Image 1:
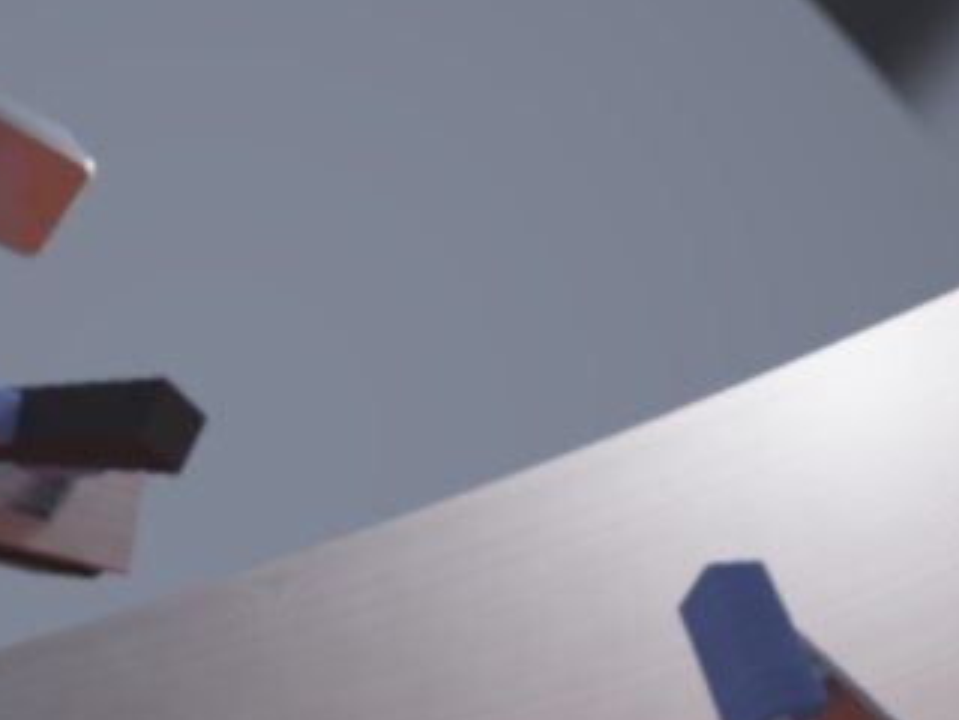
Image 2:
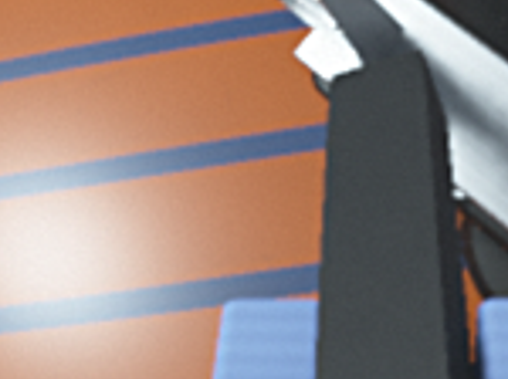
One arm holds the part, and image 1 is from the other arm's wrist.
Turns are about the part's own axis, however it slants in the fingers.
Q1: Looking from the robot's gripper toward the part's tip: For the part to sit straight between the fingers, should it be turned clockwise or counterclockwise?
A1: Clockwise
